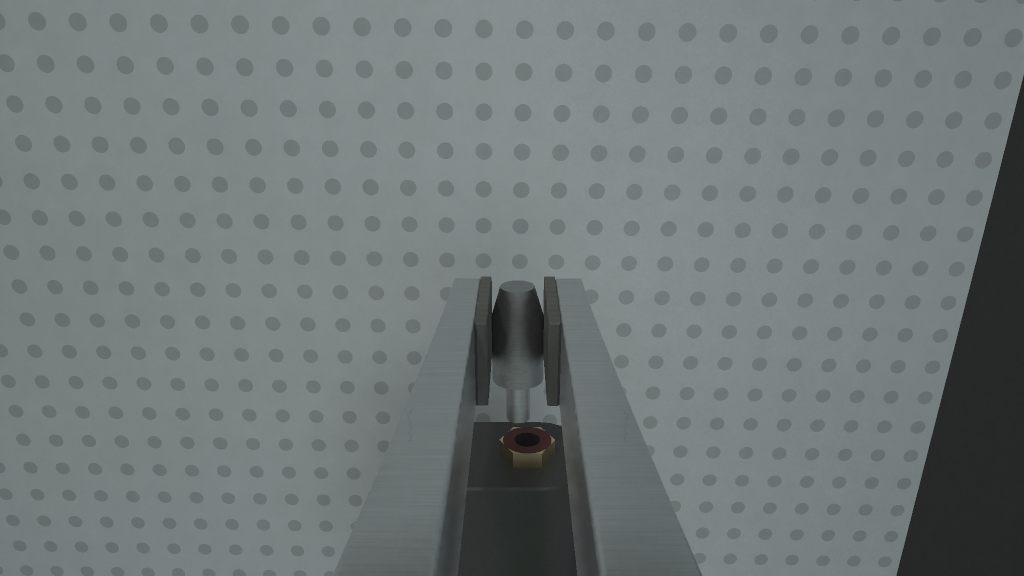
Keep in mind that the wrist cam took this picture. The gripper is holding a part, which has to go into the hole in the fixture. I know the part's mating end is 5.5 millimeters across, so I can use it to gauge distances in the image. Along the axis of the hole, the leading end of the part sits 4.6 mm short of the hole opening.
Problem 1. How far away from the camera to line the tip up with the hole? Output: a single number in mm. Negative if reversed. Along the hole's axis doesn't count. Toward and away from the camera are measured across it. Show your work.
Tip at (518, 420), hole at (527, 439)
Gap along the axis ≈ 4.6 mm
Pushed straight in, it lands at (518, 437)
Its miss has a component of 2.5 px further from the camera
Scale that way ≈ 2.34 px/mm
Offset = 2.5 / 2.34 = 1.1 mm
Answer: -1.1

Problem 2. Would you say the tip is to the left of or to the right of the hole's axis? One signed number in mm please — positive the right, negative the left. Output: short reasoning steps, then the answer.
Tip at (518, 420), hole at (527, 439)
Gap along the axis ≈ 4.6 mm
Pushed straight in, it lands at (518, 437)
Its miss has a component of 9.0 px to the left
Scale that way ≈ 4.28 px/mm
Offset = 9.0 / 4.28 = 2.1 mm
Answer: -2.1

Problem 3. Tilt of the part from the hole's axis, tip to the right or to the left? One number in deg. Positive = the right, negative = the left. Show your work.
Tip at (518, 420)
30 mm back along its center line: (517, 299)
If it were straight, that would be at (518, 299)
The difference has a component of 1.0 px to the left
At about 4.6 px/mm, that's 1.0 / 4.6 = 0.2 mm
Its back end leans asin(0.2 / 30) = 0° that way
Answer: 0
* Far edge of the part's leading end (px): (518, 415)
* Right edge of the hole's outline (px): (540, 439)
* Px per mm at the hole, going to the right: 4.3
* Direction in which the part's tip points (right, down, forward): [0.01, 0.94, 0.35]
